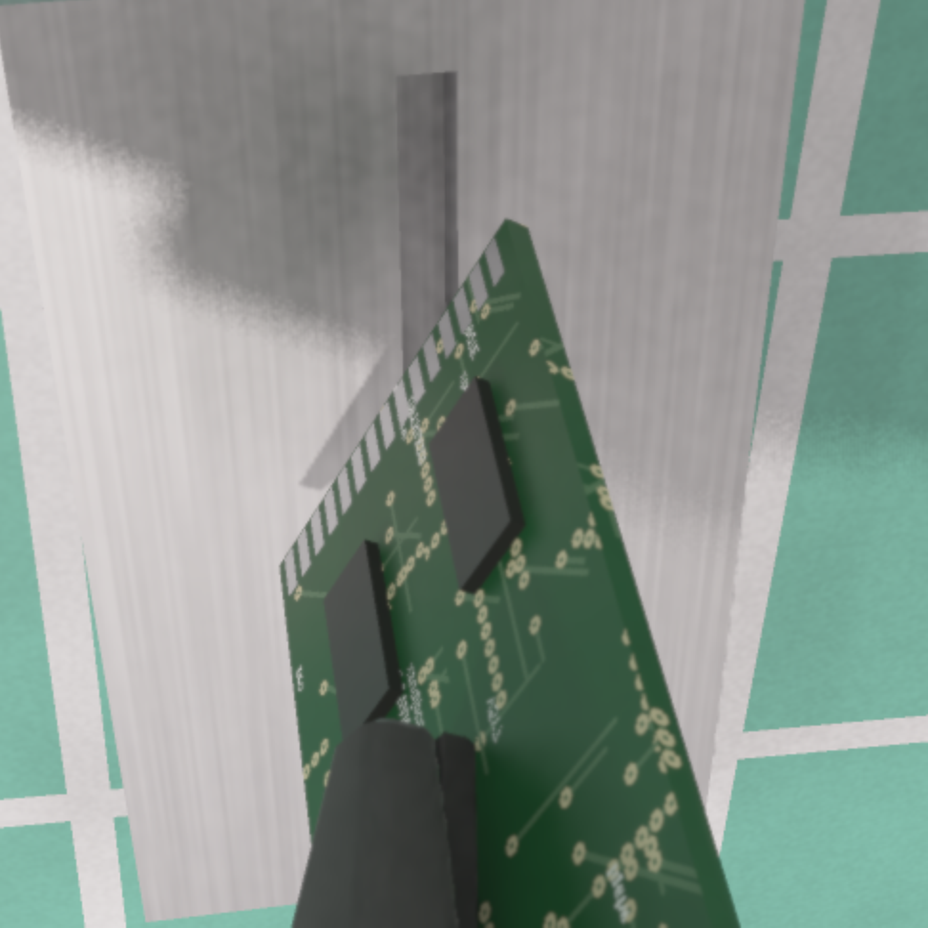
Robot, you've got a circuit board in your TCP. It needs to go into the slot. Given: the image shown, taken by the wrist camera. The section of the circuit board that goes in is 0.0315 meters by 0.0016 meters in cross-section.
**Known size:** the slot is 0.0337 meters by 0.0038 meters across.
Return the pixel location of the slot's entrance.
[429, 293]

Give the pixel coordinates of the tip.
[395, 403]

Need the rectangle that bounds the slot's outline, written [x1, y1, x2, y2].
[395, 71, 458, 484]

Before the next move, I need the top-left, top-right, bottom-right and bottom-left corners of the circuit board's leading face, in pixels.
[504, 215], [527, 224], [299, 569], [278, 563]

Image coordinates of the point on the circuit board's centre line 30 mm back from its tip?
[465, 762]

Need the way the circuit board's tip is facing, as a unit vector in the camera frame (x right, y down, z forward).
[-0.14, -0.63, 0.76]

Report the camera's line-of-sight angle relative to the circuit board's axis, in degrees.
40.7°

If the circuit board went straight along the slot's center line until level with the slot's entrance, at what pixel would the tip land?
[384, 344]

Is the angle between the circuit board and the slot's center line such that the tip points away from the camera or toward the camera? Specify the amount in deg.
0.0°

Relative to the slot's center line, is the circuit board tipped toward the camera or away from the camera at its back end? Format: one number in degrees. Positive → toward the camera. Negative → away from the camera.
0.0

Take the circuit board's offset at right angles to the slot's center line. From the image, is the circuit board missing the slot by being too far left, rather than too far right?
Yes

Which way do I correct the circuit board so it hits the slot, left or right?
right

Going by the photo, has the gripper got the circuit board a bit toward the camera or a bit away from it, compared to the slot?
A bit away from the camera, 3.5 mm.

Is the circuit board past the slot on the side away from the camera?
Yes

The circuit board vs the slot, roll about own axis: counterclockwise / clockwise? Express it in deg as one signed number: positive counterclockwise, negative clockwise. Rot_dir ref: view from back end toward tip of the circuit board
-29.2

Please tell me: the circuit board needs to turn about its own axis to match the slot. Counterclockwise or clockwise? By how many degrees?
Counterclockwise, 29.2°
